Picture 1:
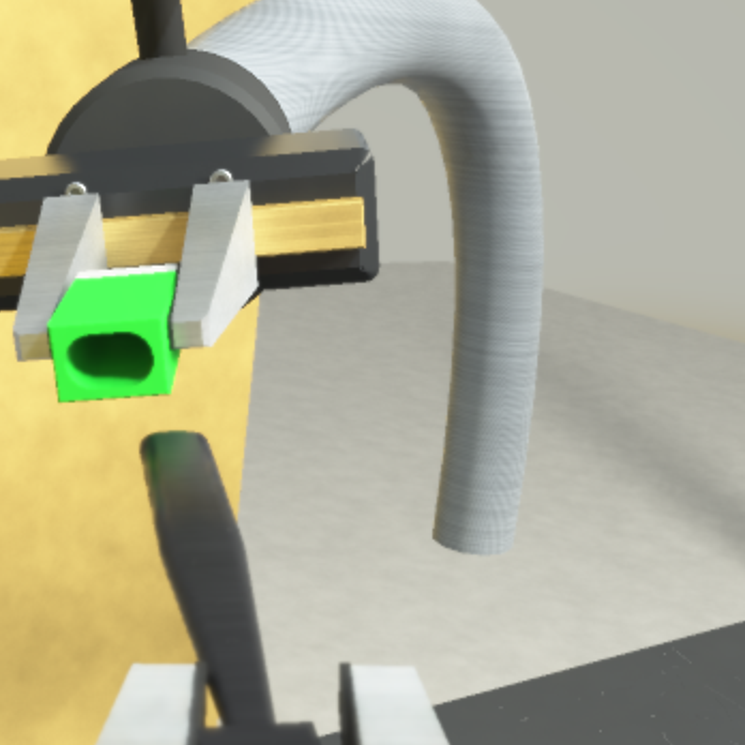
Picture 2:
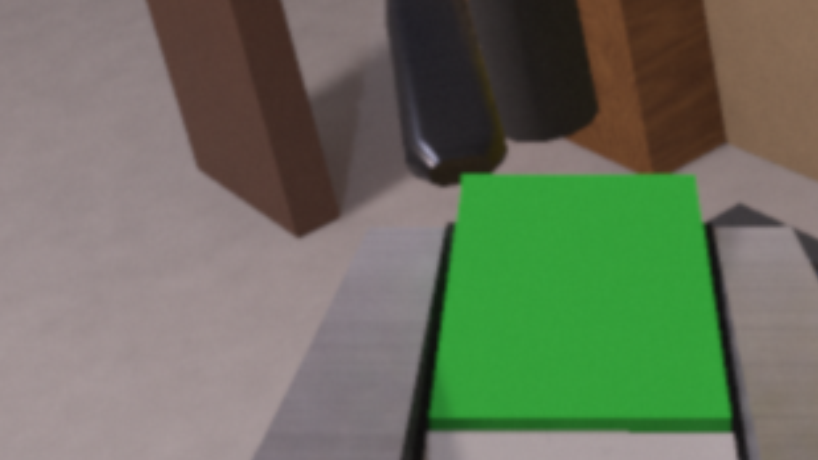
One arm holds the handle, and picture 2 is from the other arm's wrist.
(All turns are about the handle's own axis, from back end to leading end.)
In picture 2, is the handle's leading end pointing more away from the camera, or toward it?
toward
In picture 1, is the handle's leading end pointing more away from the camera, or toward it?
away
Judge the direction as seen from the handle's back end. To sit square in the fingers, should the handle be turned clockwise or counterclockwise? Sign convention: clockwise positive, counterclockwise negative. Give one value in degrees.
-1
